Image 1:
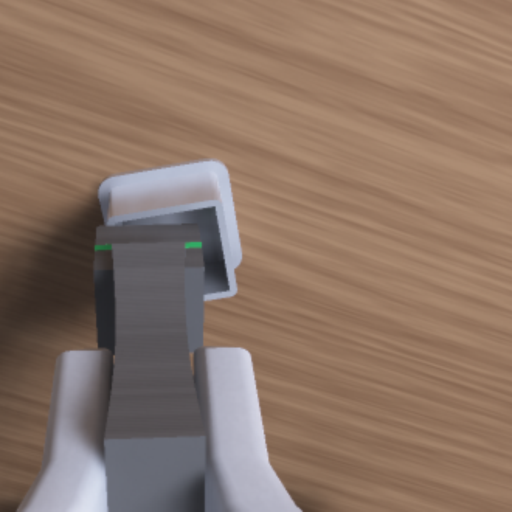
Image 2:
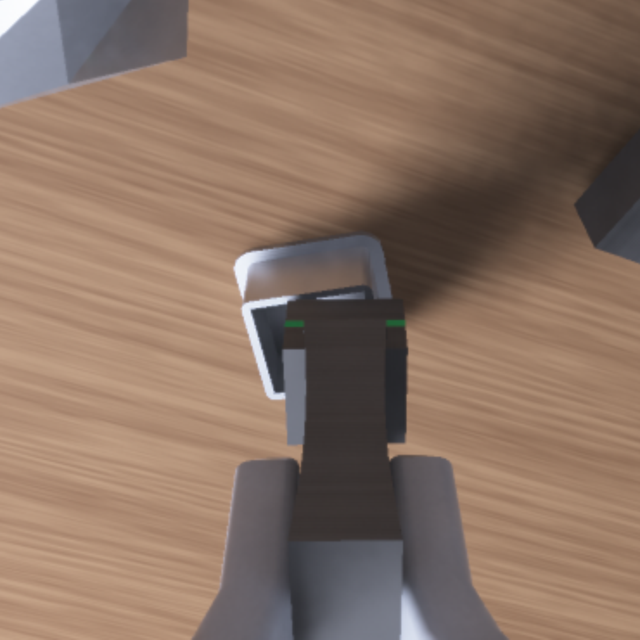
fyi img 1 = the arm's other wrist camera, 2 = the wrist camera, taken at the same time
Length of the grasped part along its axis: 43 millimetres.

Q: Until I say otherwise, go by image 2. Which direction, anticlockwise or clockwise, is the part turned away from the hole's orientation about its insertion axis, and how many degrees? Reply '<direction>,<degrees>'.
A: clockwise,9.5
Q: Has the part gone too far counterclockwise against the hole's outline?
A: No
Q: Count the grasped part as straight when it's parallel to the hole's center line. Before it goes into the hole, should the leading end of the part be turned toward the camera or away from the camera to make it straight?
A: toward
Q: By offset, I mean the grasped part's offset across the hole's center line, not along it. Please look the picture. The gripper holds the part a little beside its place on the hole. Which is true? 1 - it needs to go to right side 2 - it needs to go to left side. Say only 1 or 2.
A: 2
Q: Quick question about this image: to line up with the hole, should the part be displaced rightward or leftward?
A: It should be displaced leftward.
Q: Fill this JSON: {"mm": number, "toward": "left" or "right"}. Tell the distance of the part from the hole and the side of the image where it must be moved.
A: {"mm": 4.2, "toward": "left"}
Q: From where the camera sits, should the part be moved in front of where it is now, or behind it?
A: behind
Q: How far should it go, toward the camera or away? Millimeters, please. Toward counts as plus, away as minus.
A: -0.8 mm
